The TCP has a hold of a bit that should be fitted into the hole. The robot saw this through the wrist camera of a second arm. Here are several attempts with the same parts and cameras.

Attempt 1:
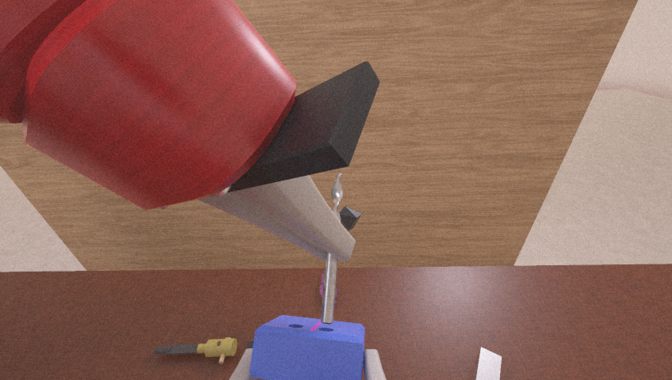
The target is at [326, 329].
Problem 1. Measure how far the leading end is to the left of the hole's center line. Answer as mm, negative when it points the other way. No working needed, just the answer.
0

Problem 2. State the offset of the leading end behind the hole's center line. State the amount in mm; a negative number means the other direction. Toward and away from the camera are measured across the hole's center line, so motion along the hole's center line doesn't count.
0

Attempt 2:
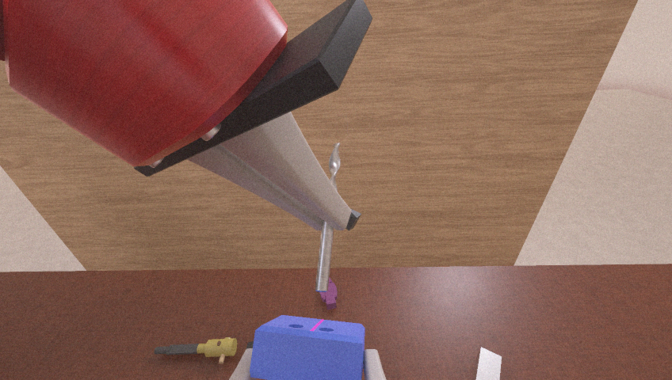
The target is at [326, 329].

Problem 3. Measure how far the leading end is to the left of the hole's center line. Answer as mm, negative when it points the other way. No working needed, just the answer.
3

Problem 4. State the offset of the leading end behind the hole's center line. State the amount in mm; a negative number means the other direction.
-3

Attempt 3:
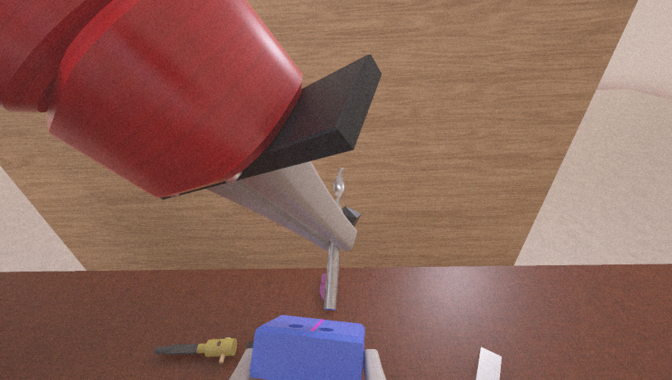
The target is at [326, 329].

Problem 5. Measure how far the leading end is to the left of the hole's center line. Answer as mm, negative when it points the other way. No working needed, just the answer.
-1

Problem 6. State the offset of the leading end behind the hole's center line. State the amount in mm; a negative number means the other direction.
1
